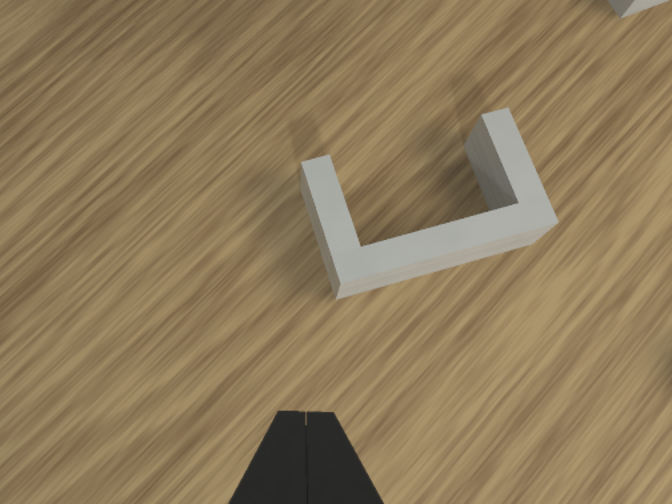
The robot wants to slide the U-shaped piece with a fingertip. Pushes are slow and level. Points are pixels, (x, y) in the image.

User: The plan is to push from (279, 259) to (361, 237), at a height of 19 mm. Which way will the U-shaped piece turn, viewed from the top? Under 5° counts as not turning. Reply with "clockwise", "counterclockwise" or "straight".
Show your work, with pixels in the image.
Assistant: In the image, it goes mostly right.
The center of mass is at (427, 221).
The push's line passes through the center of mass.
Pushing right, through the center of mass, slides it with almost no turn.
Answer: straight
